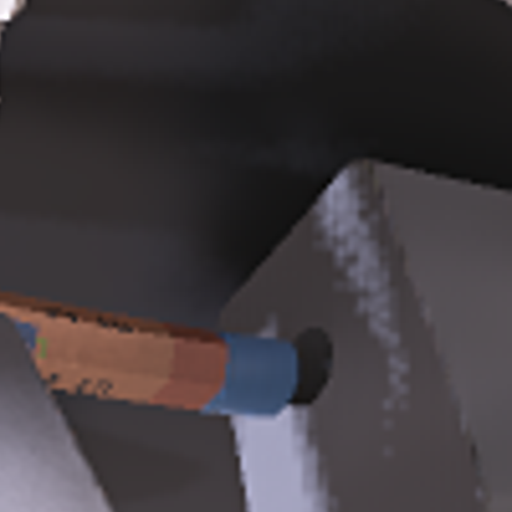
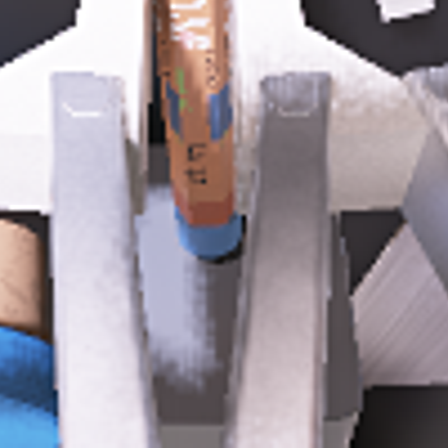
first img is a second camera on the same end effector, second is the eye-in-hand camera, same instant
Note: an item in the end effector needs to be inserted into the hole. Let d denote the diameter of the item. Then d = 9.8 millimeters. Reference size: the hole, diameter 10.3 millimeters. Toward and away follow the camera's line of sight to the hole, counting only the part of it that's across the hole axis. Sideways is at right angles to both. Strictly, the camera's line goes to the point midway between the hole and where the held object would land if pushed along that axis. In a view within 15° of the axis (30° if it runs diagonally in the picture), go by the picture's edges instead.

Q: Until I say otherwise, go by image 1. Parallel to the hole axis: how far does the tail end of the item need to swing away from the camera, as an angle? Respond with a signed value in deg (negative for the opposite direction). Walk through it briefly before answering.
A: If it were straight, the item would be seen about 55° from end-on
It's seen about 57° from end-on
Its tail end leans 57 - 55 = 2° further from the camera, so its leading end points nearer to the camera
Answer: -2
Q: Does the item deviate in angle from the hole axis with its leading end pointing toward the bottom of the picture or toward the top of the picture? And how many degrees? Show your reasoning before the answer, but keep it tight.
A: Leading end at [281, 380]
30 mm back along its center line: [54, 345]
If it were straight, that would be at [60, 338]
The difference has a component of 7.6 px toward the bottom of the picture
At about 8.8 px/mm, that's 7.6 / 8.8 = 0.9 mm
Its tail end leans asin(0.9 / 30) = 2° that way, so its leading end points toward the top of the picture
Answer: 2° up
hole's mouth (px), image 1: [306, 367]
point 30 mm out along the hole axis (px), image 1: [90, 327]
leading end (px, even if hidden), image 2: [209, 235]
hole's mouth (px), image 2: [218, 238]
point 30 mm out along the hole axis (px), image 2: [222, 138]
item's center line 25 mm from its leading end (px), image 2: [203, 152]
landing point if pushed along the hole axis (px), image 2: [209, 244]
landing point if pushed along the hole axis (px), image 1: [301, 383]
